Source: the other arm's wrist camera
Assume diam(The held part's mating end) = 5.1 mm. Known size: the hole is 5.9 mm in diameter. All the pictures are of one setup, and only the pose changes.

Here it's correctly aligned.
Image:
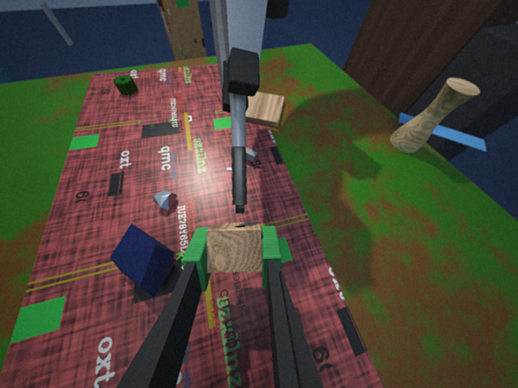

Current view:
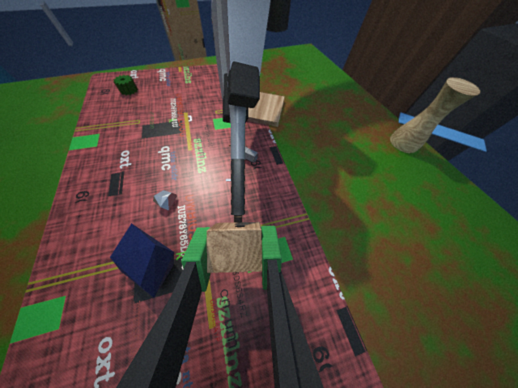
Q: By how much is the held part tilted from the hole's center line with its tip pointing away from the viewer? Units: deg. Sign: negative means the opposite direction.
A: +3
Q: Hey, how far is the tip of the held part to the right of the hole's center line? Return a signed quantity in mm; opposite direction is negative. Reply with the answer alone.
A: -1.2

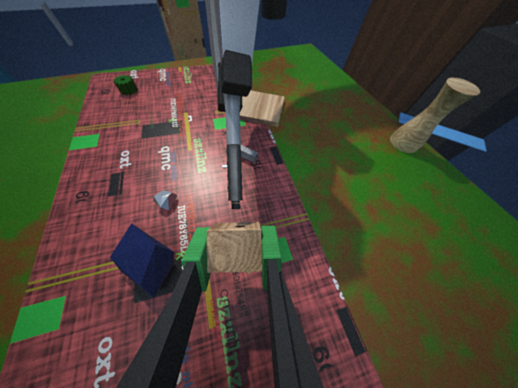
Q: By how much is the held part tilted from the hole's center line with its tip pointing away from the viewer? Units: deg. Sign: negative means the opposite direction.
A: -1
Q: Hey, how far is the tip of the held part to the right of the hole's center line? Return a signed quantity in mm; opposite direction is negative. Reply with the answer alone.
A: -2.3
